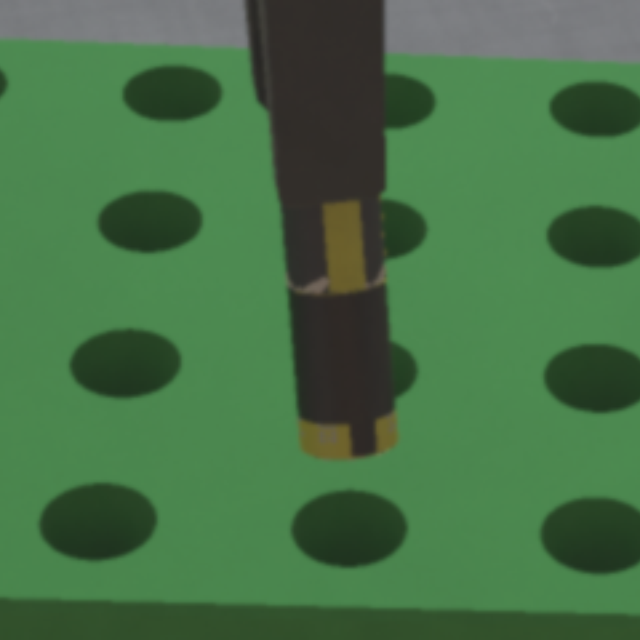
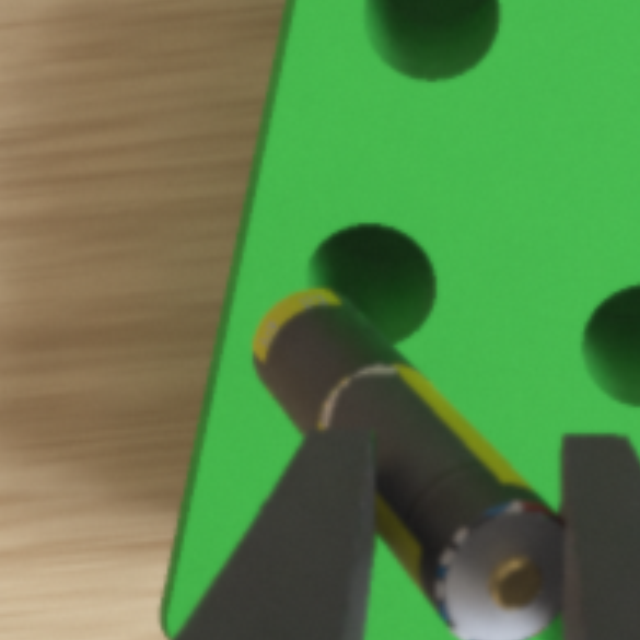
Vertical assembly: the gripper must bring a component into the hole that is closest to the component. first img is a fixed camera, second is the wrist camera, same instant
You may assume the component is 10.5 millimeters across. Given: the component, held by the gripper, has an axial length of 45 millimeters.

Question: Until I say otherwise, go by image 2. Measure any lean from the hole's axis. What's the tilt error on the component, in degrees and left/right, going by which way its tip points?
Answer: 22° left
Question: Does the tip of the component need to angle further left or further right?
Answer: Further right
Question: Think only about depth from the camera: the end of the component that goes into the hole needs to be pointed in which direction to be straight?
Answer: Toward the camera
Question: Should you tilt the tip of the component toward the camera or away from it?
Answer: toward
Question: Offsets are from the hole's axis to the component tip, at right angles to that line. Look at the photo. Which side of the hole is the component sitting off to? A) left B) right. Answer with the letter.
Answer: A
